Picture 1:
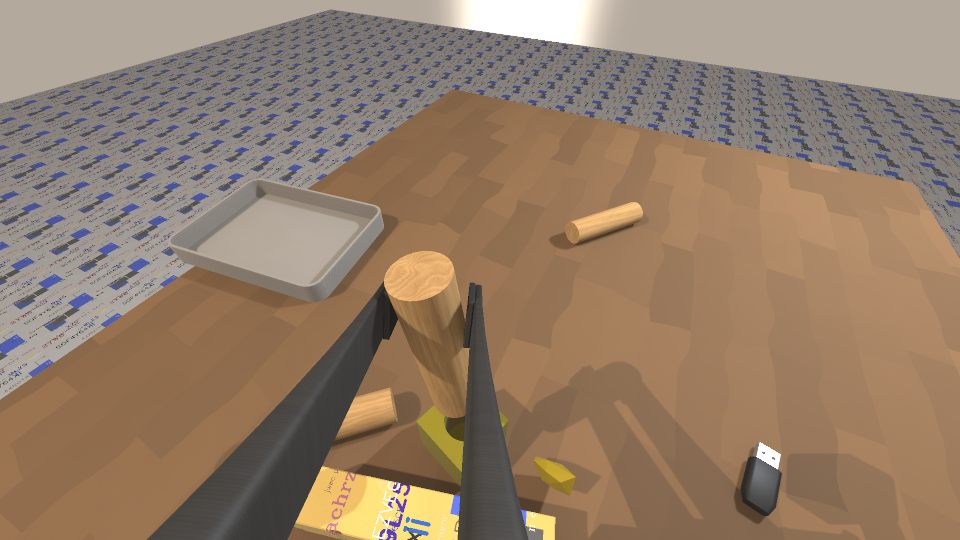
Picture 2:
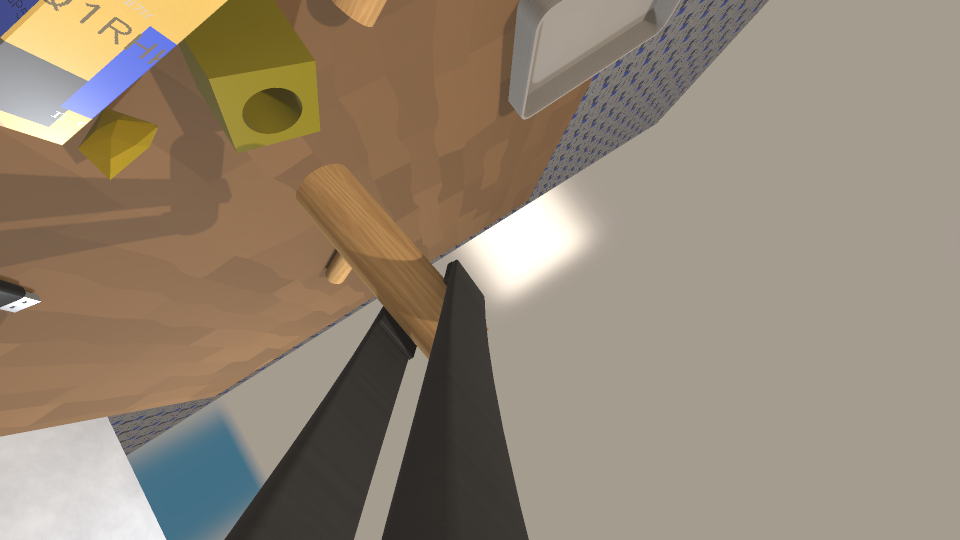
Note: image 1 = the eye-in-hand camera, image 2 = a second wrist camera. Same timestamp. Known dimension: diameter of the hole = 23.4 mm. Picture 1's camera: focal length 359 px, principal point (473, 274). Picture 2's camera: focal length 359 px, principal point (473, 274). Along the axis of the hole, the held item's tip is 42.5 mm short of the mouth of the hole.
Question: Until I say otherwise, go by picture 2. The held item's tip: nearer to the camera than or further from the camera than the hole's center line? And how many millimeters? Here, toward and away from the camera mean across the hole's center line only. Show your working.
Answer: Picture 2: leading end at (323, 186), hole at (273, 112)
Picture 1: leading end at (456, 394), hole at (464, 419)
Let g be the gap along the axis, d the offset away from picture 2's camera, and s the offset to the right in picture 2
s ≈ 0.7 mm
In picture 2 it looks 28.0 mm out along the axis: 0.75 g + 0.67 d = 28.0
In picture 1 it looks -3.6 mm across the axis (right is positive): 0.53 d - 0.85 s = -3.6
Solving: g = 42.4 mm, d = -5.7 mm
Final answer: Nearer, 5.7 mm
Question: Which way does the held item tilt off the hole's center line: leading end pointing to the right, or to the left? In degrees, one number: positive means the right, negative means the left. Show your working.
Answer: Leading end at (323, 186)
50 mm back along its center line: (409, 286)
If it were straight, that would be at (394, 297)
The difference has a component of 18.2 px to the right
At about 2.87 px/mm, that's 18.2 / 2.87 = 6.3 mm
Its back end leans asin(6.3 / 50) = 7° that way, so its leading end points to the left
Final answer: -7
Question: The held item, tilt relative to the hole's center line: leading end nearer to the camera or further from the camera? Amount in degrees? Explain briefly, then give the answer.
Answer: If it were straight, the held item would be seen about 59° from end-on
It's seen about 58° from end-on
Its back end leans 59 - 58 = 1° nearer to the camera, so its leading end points further from the camera
Final answer: Further, 1°
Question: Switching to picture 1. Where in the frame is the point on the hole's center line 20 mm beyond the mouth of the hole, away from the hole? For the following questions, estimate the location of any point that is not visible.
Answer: (464, 404)
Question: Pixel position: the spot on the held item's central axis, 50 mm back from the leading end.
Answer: (436, 331)
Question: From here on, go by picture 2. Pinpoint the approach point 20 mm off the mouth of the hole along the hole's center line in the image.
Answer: (298, 150)
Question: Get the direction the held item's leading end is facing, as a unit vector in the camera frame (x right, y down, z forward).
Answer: [-0.66, -0.74, 0.13]
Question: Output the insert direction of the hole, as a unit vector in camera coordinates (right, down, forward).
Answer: [-0.56, -0.82, 0.14]
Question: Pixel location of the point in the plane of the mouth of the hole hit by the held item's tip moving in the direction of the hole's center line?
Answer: (269, 101)
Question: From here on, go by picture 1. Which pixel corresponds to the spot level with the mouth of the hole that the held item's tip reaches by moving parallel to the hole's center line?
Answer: (458, 427)
